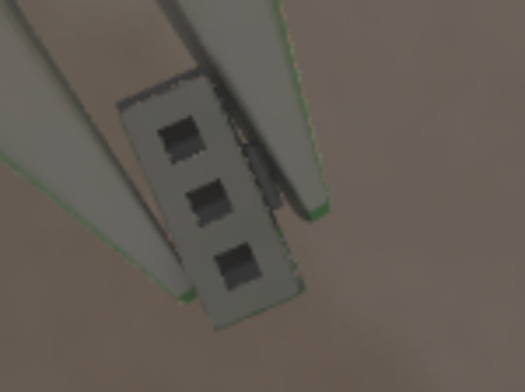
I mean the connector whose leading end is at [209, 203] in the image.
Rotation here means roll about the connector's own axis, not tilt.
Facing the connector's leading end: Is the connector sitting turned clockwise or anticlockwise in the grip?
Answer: Clockwise
